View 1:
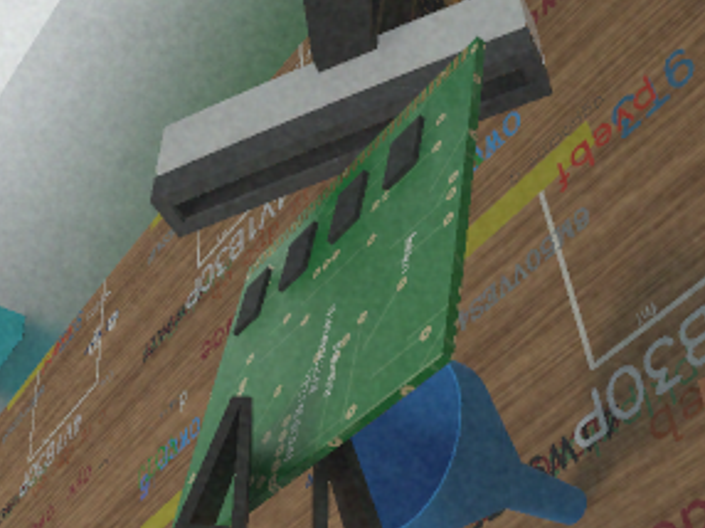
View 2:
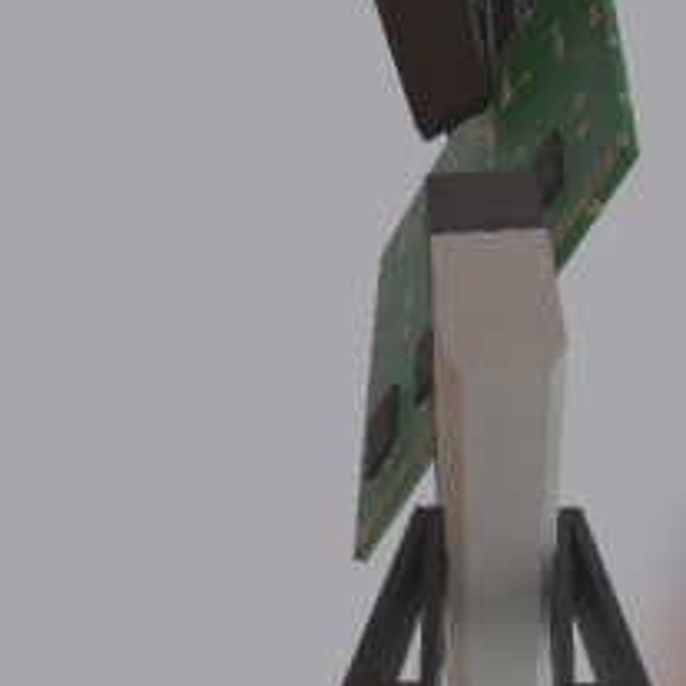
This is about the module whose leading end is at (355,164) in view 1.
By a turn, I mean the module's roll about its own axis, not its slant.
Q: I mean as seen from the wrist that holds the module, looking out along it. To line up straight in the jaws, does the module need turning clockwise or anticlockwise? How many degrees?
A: 32° anticlockwise
